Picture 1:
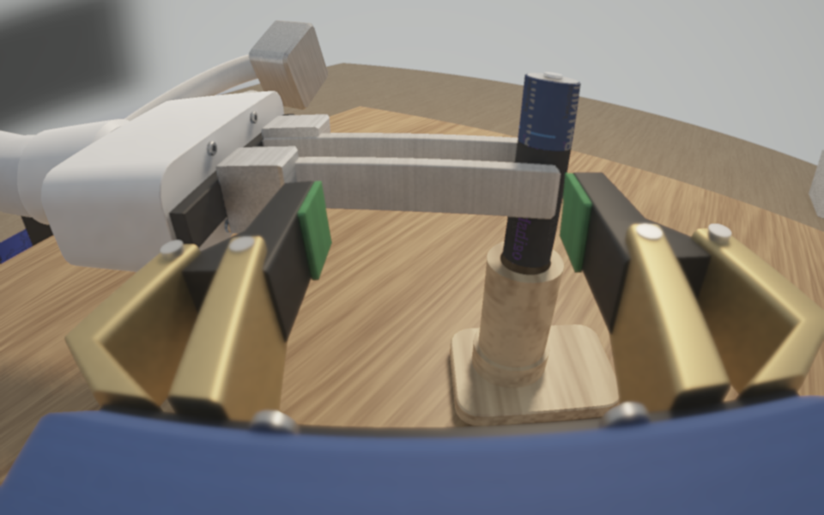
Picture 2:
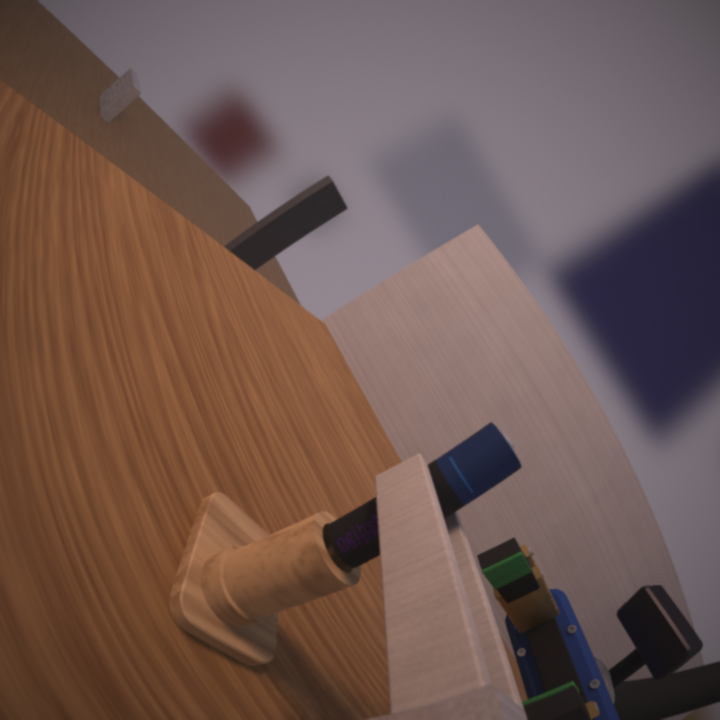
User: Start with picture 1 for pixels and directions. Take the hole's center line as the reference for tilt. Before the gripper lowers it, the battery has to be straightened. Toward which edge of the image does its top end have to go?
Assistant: Left
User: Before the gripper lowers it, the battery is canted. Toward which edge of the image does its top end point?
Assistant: Right
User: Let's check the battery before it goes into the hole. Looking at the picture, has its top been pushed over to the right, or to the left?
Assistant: Right
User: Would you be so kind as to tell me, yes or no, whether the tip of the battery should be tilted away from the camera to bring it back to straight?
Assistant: Yes
